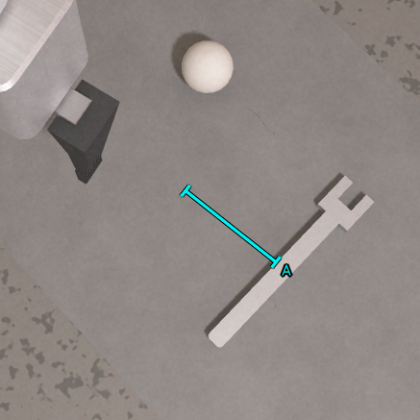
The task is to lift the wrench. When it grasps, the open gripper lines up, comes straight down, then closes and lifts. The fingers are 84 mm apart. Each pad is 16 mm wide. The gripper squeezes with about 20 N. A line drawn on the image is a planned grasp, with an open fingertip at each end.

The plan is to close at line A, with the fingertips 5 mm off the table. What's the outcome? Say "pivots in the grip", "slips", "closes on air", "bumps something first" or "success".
bumps something first
